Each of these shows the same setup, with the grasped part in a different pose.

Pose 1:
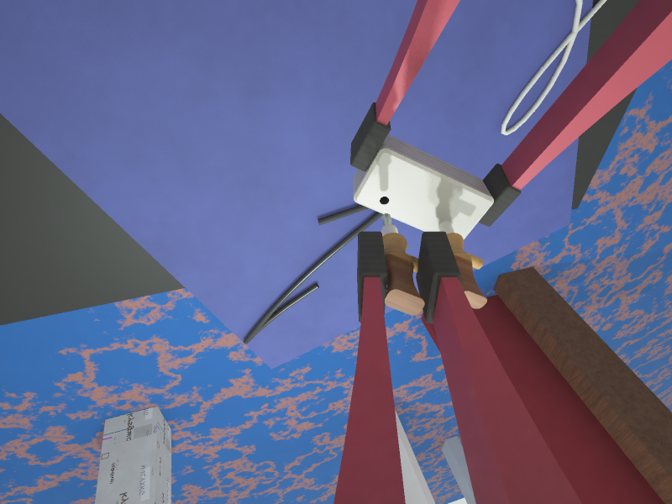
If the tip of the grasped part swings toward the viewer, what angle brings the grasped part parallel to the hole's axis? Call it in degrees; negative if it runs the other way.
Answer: +10
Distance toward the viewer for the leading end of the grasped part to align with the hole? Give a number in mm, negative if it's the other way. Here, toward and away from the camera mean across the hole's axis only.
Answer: +1
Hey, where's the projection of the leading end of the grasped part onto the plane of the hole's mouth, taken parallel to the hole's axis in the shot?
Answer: (384, 203)

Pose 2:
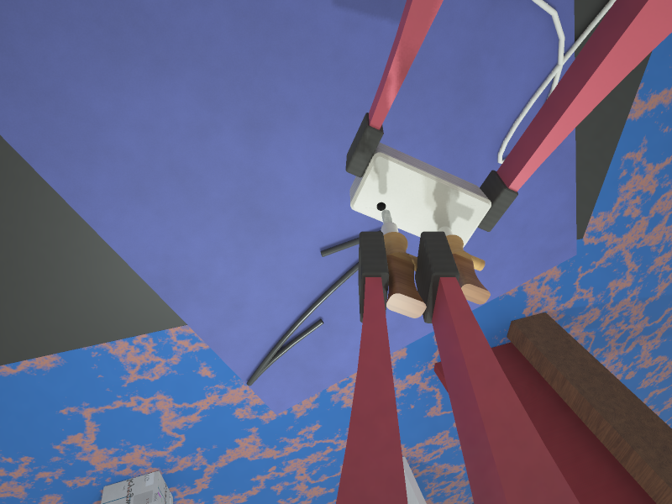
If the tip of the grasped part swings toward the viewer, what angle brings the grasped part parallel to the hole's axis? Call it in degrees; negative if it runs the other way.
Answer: -1
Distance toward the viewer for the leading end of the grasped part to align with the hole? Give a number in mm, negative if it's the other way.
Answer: -1
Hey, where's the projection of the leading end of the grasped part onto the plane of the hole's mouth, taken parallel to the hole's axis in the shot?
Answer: (383, 204)

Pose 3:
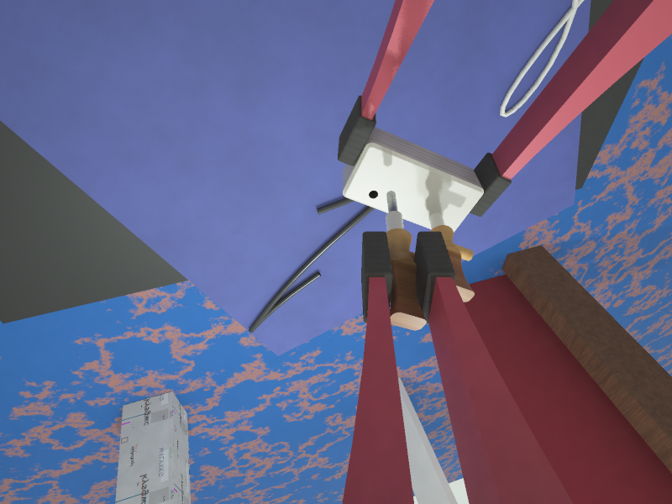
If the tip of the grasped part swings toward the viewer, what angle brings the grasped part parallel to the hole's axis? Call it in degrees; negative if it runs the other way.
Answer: -5
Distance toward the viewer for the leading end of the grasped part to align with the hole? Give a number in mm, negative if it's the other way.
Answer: -6
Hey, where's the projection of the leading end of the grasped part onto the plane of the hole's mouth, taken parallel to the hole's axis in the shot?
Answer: (388, 179)

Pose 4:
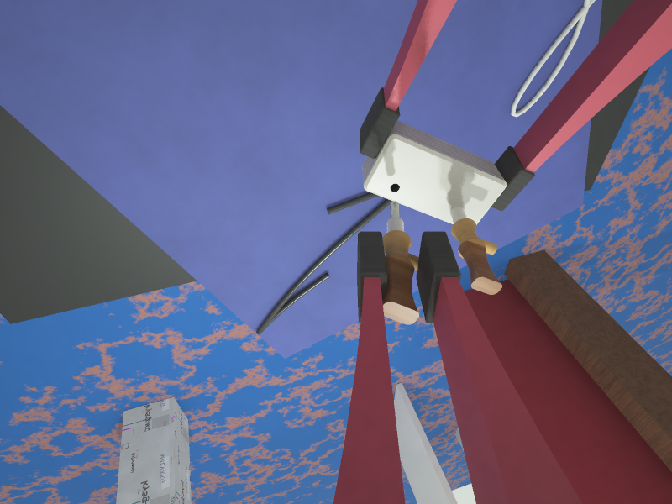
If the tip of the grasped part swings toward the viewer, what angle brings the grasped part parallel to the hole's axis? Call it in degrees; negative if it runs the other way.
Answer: +3
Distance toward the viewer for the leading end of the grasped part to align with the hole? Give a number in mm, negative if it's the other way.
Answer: +1
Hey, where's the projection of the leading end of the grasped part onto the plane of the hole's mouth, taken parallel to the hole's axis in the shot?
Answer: (391, 189)

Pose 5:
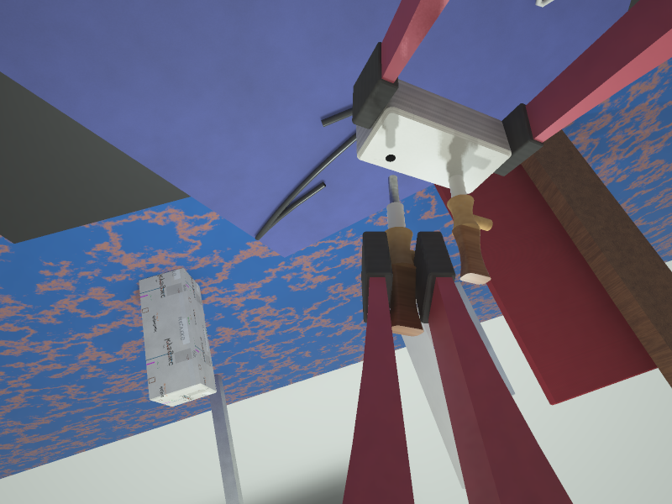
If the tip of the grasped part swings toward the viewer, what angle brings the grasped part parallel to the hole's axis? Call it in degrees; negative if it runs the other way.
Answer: 0
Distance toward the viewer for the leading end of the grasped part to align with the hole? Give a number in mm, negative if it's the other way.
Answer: 0
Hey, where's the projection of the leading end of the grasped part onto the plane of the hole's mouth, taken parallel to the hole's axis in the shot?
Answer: (390, 158)

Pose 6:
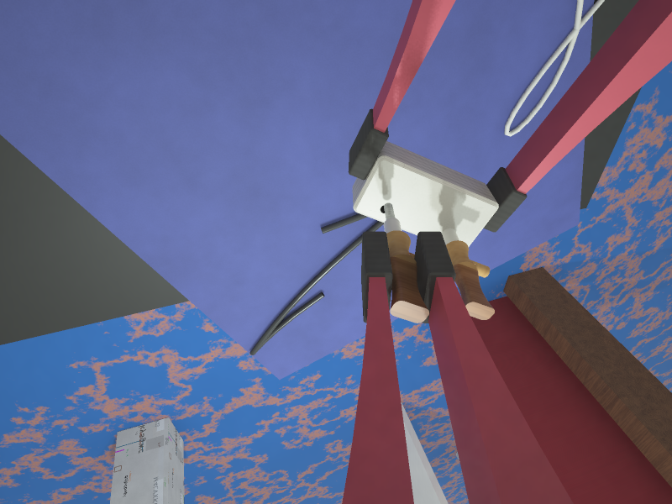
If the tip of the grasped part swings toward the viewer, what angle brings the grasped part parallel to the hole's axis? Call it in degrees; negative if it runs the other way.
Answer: +1
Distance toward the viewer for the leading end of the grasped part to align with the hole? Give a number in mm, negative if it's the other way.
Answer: -3
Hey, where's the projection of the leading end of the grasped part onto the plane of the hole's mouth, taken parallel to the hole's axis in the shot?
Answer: (387, 202)

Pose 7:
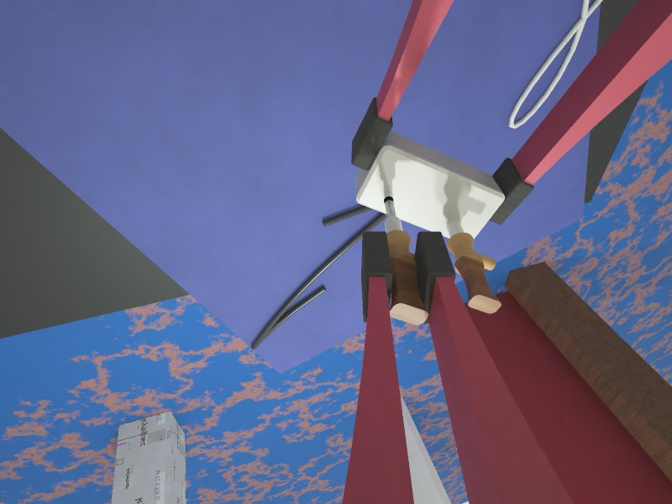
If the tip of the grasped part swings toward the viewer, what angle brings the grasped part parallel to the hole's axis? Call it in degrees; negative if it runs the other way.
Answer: 0
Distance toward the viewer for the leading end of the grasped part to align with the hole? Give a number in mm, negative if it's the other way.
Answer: 0
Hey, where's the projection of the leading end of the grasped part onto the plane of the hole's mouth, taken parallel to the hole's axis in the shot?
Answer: (388, 200)

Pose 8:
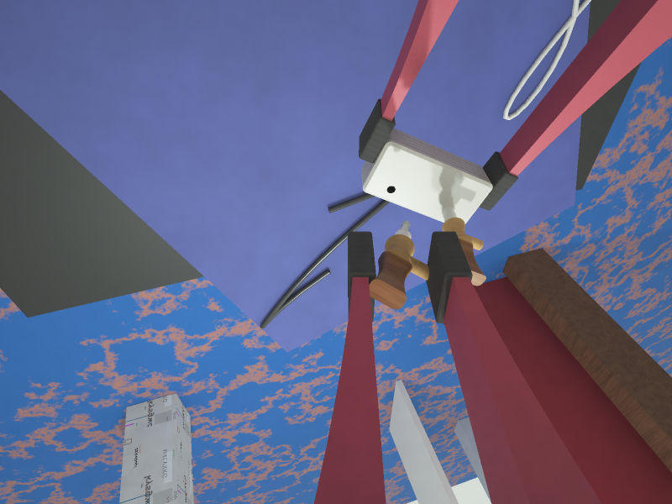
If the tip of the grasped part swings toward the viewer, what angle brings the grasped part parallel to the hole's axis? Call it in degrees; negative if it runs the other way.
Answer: +19
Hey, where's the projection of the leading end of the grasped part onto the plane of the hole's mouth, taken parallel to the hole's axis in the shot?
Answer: (398, 189)
